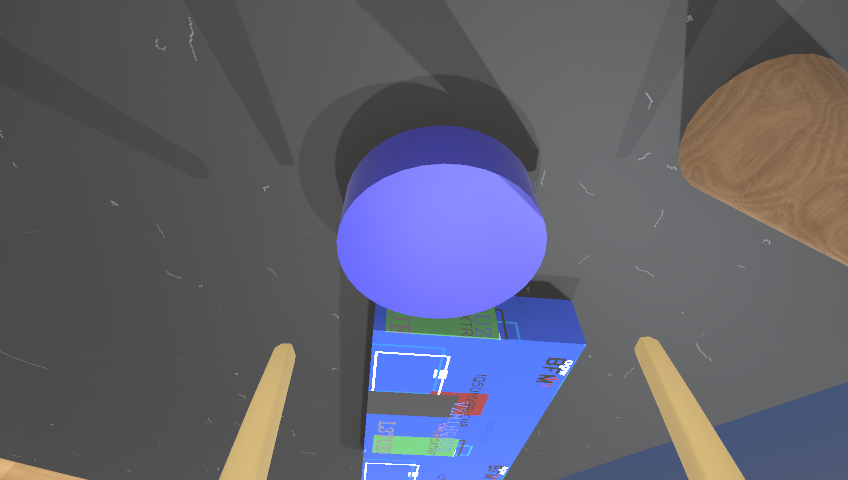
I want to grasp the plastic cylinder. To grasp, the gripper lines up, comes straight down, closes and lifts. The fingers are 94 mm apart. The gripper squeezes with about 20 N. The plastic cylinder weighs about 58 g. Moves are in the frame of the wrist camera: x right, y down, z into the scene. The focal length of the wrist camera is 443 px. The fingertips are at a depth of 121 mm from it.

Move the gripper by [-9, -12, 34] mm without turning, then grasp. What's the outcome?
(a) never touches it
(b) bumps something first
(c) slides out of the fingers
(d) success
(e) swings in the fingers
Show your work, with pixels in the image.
Open fingertips: [297, 291] and [565, 286]
Their height above the table: 14 mm
Way in: clear.
The fingers overlap it by 7 mm from their tips.
They meet a corner or a slope.
That's too steep for friction to hold.
Answer: c
